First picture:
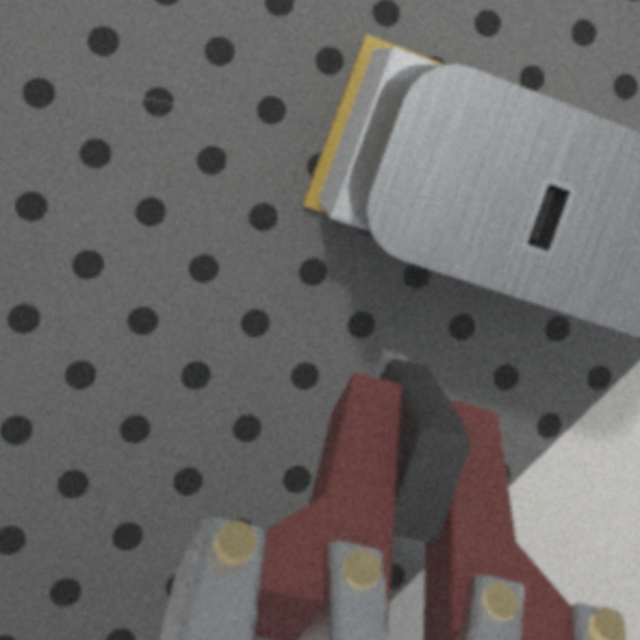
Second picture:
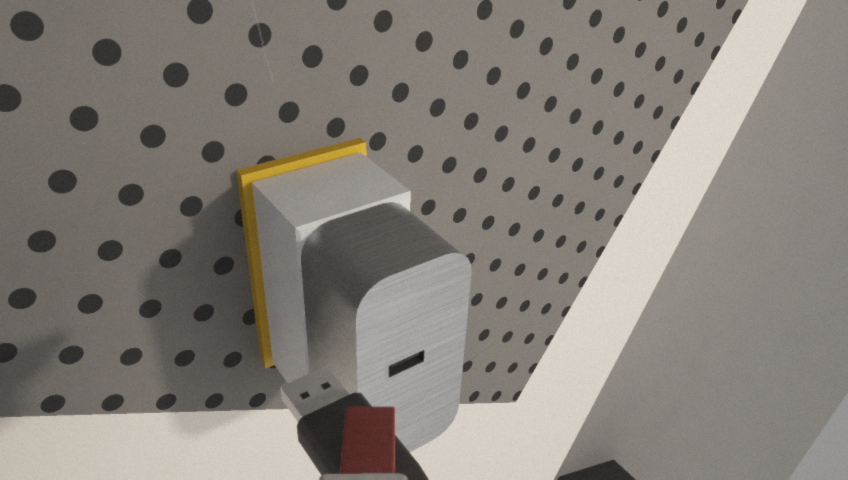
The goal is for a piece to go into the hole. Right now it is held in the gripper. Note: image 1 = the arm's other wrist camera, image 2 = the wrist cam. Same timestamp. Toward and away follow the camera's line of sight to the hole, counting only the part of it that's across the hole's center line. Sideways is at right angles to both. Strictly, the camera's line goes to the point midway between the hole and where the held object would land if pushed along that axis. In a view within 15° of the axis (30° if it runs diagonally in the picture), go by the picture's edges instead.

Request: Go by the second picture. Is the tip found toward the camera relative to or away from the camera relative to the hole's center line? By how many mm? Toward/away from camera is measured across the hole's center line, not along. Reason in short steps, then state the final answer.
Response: The second picture: tip at (304, 382), hole at (406, 363)
The first picture: tip at (383, 385), hole at (548, 217)
Let g be the gap along the axis, d the offset away from the second picture's camera, and s the offset to the right in the second picture
s ≈ -22.6 mm
In the second picture it looks -13.2 mm out along the axis: 0.81 g + 0.58 d + 0.04 s = -13.2
In the first picture it looks 38.4 mm across the axis (down is positive): -0.54 d - 0.84 s = 38.4
Solving: g = 10.6 mm, d = -36.0 mm
Answer: Toward, 36.0 mm

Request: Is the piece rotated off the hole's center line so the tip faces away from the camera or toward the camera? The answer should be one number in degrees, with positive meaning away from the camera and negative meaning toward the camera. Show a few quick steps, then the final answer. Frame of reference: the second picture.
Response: Tip at (304, 382)
10 mm back along its center line: (325, 409)
If it were straight, that would be at (325, 409)
The difference has a component of 0.0 px away from the camera
At about 2.76 px/mm, that's 0.0 / 2.76 = 0.0 mm
Its rear end leans asin(0.0 / 10) = 0° that way
Answer: 0

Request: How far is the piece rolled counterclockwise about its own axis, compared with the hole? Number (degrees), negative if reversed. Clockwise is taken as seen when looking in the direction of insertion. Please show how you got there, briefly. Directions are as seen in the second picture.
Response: Across its tip, its midline runs from (280, 392) to (327, 371)
Matched to the hole, that would run from (280, 392) to (327, 371)
So it's rolled about 0°
Answer: 0

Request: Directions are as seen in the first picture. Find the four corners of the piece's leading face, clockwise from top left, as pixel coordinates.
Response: (382, 348), (406, 356), (383, 422), (358, 415)

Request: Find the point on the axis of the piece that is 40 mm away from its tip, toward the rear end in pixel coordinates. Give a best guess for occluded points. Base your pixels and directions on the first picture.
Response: (428, 480)

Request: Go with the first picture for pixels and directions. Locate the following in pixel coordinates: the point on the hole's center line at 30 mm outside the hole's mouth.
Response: (607, 246)

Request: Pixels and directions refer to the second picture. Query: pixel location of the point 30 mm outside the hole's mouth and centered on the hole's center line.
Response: (471, 433)

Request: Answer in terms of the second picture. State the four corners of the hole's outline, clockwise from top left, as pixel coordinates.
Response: (388, 365), (424, 349), (424, 361), (388, 378)

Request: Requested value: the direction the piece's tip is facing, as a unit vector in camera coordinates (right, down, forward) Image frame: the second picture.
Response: [-0.57, -0.48, 0.67]

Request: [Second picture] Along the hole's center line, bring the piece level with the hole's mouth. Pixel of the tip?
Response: (284, 354)

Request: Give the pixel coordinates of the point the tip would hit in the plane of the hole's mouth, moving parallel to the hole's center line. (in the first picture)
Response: (374, 367)

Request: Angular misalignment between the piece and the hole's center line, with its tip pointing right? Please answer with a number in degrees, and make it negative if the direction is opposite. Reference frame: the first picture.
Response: 0
